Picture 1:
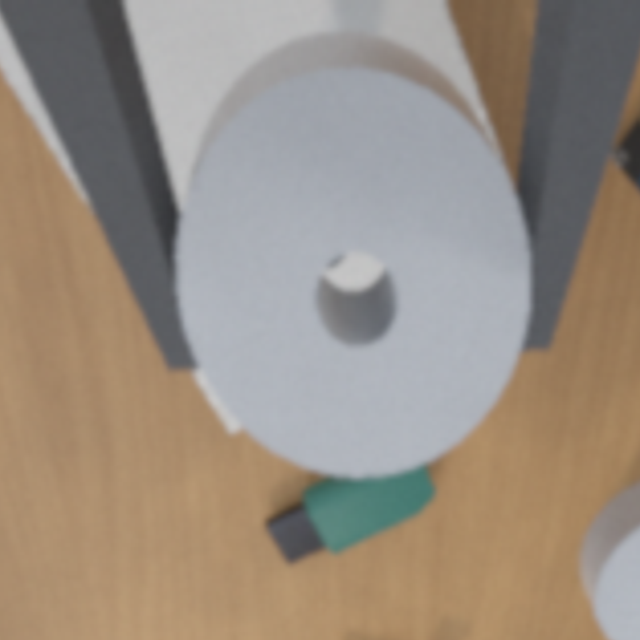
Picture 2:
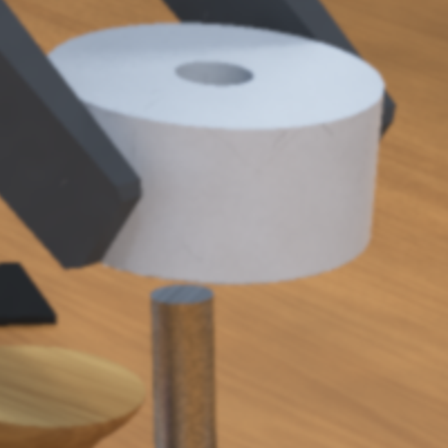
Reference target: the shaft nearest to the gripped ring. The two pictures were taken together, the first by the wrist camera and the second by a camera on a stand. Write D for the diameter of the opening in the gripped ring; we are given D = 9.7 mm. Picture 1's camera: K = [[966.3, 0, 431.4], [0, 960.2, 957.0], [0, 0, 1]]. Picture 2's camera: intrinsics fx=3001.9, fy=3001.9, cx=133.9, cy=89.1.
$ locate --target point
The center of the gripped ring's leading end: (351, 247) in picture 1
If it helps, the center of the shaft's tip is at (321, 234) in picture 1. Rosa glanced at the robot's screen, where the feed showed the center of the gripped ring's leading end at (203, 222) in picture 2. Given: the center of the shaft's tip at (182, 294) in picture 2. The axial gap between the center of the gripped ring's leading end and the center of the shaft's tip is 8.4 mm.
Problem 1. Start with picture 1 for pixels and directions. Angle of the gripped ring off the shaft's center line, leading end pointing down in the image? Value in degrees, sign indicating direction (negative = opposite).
-6
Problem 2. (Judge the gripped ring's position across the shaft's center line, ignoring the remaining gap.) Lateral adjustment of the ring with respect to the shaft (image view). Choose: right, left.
Left
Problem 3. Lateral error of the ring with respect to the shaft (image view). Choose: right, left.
Right
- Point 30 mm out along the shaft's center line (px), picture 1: (319, 284)
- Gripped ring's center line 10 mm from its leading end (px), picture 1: (353, 273)
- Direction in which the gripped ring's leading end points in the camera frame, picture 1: [-0.09, -0.79, 0.61]
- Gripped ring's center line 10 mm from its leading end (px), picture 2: (209, 146)
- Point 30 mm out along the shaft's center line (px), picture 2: (176, 58)
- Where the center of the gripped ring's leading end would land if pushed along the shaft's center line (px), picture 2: (205, 286)
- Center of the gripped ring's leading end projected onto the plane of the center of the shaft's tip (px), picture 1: (350, 234)
